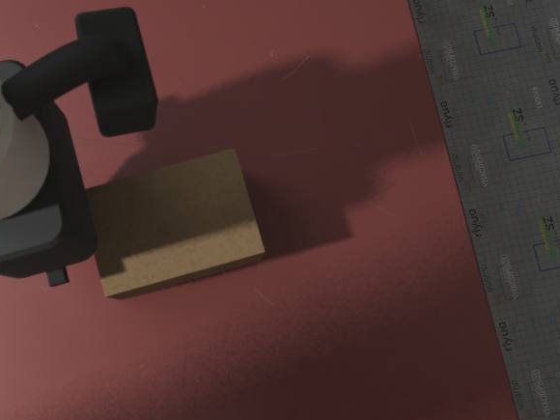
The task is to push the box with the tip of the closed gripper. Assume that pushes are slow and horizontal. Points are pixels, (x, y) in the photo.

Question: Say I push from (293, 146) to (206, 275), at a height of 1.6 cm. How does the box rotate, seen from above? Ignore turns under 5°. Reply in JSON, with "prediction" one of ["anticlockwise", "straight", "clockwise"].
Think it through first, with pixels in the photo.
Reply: In the photo, it goes mostly down.
The center of mass is at (174, 227).
The push's line passes right of the center of mass.
Pushing down, right of the center of mass, turns it clockwise.
Answer: {"prediction": "clockwise"}
